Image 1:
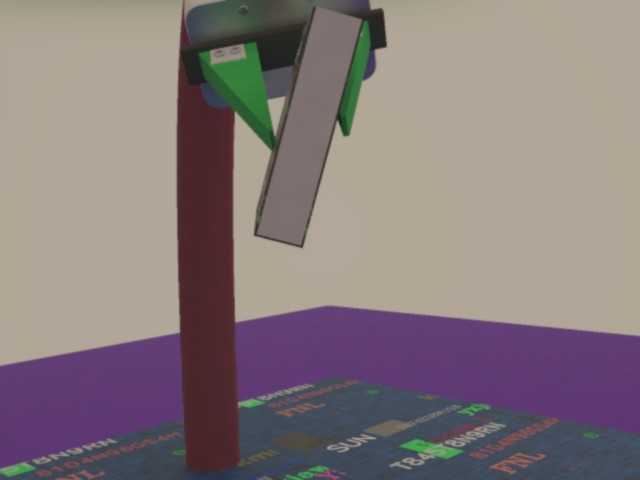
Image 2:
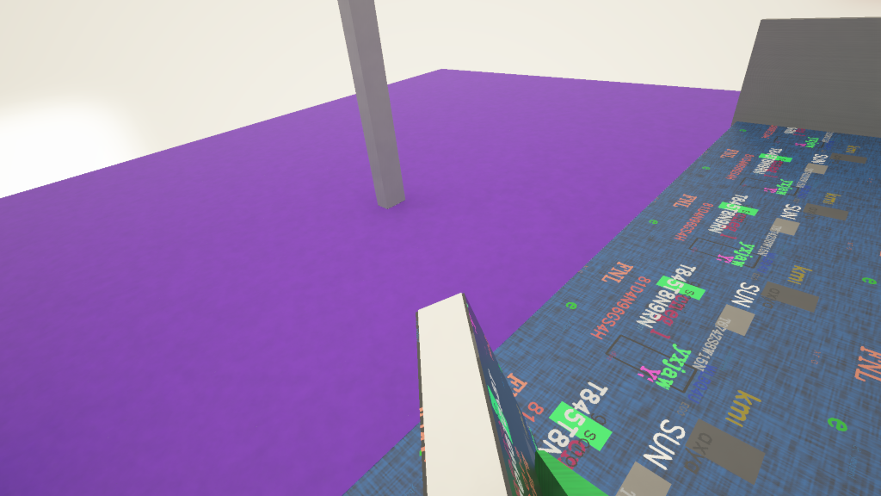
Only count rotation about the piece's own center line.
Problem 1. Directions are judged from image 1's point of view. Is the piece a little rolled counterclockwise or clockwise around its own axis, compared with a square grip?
clockwise

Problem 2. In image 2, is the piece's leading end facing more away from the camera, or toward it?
away
